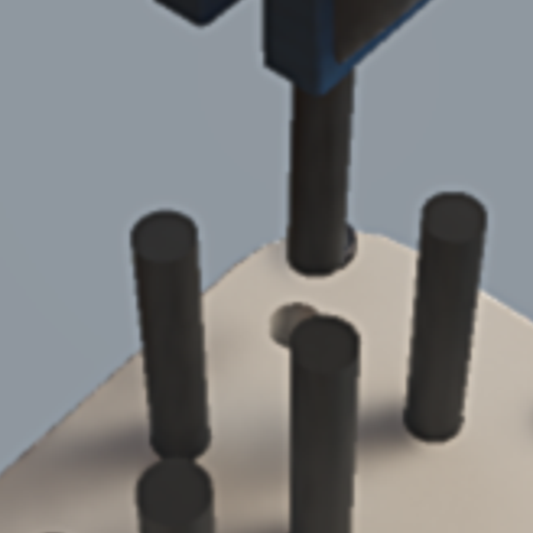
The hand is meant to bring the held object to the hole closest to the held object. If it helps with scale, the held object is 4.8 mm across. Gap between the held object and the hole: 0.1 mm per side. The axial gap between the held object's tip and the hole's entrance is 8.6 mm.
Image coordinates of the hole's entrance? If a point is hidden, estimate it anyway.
(296, 326)
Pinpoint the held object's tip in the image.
(315, 257)
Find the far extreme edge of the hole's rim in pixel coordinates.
(296, 302)
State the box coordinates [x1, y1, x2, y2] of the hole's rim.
[267, 302, 325, 349]
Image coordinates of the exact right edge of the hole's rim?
(325, 326)
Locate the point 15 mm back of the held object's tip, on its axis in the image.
(321, 114)
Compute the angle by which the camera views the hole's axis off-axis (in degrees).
37.6°
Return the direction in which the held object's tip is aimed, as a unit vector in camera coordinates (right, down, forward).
[-0.03, 0.79, 0.61]
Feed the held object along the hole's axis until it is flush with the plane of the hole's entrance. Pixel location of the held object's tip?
(314, 323)
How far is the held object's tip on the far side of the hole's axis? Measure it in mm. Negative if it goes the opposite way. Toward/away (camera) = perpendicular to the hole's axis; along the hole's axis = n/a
0.3
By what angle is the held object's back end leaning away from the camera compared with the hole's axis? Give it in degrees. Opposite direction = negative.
5.8
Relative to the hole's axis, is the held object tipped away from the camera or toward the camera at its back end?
Away
